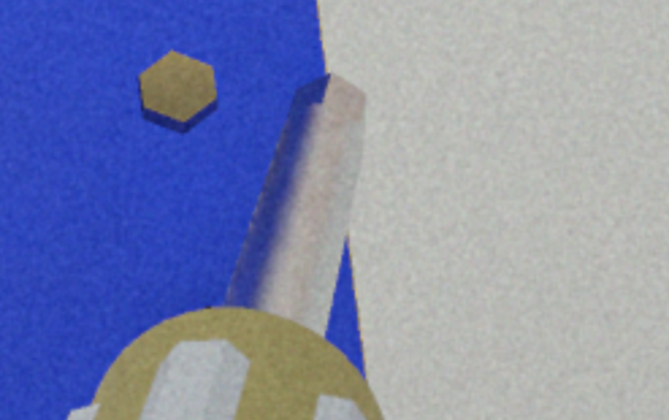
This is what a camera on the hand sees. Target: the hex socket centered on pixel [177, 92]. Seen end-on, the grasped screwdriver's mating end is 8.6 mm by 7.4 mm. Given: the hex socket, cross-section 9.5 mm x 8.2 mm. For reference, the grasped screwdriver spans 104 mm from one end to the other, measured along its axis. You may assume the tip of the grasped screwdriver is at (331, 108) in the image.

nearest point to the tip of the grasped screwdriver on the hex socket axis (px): (177, 106)
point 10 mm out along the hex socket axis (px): (176, 125)
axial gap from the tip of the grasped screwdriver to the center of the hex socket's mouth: 4.3 mm

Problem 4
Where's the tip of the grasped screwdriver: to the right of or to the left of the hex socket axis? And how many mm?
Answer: right, 16.2 mm

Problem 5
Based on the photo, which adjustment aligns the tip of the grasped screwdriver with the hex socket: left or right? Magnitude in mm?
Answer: left, 16.2 mm

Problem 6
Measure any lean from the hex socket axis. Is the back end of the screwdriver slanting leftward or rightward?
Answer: It slants leftward.

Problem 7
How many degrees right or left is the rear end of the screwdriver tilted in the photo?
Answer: 9° left.

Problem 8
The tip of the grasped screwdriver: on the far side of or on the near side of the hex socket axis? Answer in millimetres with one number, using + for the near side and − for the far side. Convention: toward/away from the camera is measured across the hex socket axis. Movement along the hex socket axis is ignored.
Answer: -1.6

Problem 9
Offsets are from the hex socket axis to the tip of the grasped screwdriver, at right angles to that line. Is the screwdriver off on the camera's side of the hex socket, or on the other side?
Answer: the other side

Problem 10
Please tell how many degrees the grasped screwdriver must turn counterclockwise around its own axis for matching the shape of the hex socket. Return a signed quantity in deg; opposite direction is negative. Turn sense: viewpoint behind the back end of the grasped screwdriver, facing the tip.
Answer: 9

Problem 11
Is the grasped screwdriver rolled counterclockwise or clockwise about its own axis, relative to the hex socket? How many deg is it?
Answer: clockwise, 9 deg
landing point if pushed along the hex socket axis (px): (328, 95)
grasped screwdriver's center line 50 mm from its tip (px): (268, 337)
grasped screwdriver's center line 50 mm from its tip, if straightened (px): (371, 321)

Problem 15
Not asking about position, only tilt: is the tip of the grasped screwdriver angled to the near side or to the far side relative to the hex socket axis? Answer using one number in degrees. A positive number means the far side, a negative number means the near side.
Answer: -1

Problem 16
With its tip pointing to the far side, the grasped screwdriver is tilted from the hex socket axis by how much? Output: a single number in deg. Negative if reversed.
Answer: -1
